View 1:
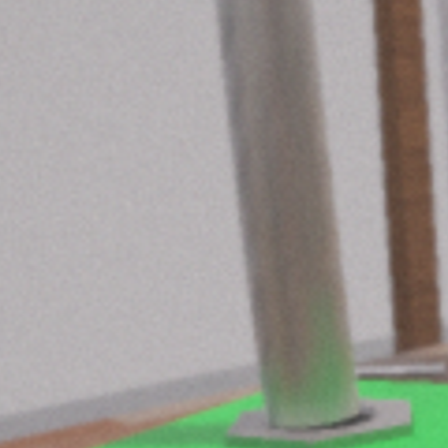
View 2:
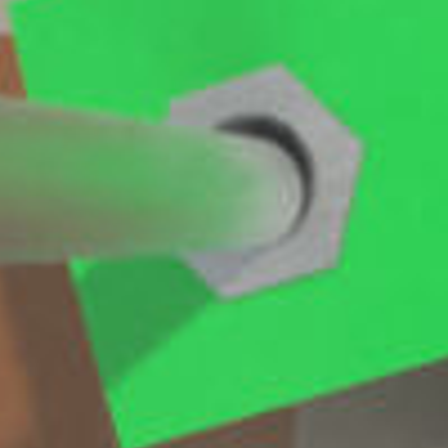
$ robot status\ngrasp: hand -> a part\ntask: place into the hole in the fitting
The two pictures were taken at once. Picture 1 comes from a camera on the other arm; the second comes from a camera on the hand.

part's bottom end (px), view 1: [313, 415]
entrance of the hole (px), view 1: [321, 417]
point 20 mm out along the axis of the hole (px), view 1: [309, 262]
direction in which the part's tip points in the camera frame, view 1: [0.11, 0.98, 0.18]
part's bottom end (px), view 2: [249, 193]
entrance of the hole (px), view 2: [250, 181]
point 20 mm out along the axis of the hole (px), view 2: [191, 169]
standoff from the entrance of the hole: 0.4 mm
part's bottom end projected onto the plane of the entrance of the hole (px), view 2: [250, 193]
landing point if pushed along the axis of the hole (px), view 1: [313, 419]

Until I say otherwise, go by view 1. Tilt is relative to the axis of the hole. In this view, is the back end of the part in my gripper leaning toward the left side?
Yes

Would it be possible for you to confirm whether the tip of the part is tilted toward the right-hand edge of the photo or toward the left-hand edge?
It is tilted toward the right-hand edge.

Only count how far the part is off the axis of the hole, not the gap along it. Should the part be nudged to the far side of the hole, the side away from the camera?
Yes

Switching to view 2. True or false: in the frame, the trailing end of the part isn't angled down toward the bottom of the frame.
False

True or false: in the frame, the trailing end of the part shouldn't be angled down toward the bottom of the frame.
True
